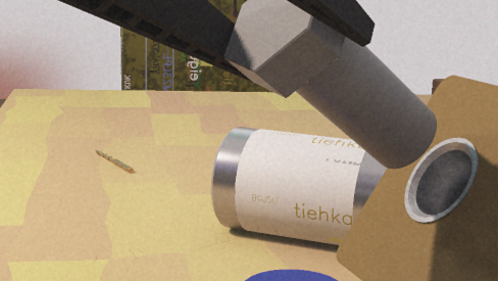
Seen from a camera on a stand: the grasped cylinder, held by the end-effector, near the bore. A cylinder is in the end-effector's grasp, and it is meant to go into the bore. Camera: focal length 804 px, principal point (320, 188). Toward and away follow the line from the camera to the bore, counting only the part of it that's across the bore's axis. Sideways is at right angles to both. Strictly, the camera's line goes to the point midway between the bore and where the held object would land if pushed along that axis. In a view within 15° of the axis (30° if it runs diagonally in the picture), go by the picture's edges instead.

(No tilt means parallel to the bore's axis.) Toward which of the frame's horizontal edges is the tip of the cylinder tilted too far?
Toward the bottom edge
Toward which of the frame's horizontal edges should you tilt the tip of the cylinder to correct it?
Toward the top edge
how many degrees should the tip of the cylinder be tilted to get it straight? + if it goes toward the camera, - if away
+8°
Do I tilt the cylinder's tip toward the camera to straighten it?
Yes.
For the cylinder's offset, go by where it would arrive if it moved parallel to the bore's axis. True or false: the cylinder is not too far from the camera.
False
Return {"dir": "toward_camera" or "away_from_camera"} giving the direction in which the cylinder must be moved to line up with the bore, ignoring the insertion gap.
{"dir": "toward_camera"}
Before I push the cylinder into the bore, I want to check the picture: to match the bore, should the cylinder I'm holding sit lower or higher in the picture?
lower
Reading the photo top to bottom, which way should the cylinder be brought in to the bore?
Toward the bottom
